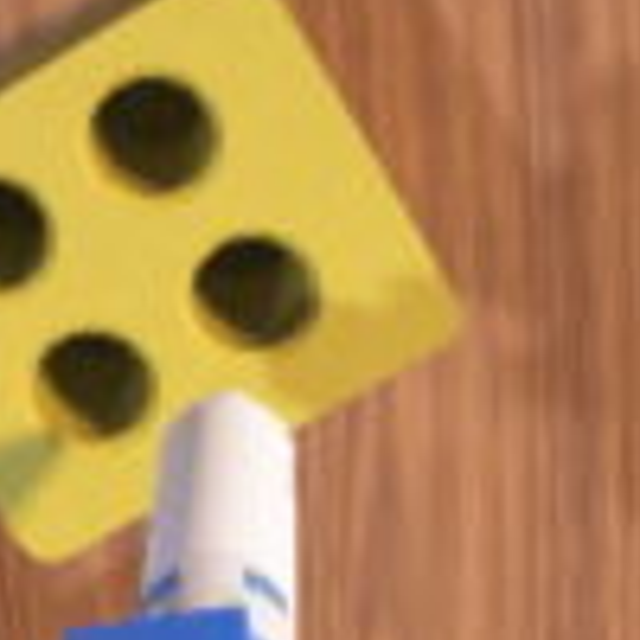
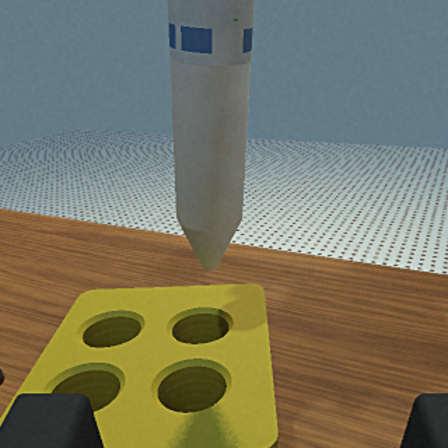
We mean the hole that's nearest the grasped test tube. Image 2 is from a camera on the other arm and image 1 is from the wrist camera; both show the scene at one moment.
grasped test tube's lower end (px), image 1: (229, 403)
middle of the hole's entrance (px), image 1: (250, 297)
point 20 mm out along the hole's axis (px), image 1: (257, 336)
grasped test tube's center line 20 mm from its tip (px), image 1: (224, 475)
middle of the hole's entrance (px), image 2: (200, 324)
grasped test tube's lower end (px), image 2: (209, 266)
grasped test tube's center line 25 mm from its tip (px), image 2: (209, 178)
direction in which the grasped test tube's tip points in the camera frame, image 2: [-0.06, 0.82, 0.56]
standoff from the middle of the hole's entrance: 23.7 mm
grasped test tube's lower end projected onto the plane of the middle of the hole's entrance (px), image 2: (215, 338)
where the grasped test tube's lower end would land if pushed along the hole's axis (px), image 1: (223, 351)
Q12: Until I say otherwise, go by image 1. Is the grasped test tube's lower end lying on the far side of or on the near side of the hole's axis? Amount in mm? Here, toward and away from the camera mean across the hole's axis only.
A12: far side, 7.7 mm
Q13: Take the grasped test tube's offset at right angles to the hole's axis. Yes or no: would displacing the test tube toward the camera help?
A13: Yes
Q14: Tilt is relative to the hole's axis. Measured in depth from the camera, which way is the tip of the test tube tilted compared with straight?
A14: Toward the camera
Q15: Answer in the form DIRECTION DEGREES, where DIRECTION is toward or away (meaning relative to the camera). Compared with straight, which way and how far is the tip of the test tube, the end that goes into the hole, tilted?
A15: toward 7
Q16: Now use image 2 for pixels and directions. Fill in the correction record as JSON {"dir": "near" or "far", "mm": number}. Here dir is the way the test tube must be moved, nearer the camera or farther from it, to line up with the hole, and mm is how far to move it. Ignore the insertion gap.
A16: {"dir": "far", "mm": 8.2}
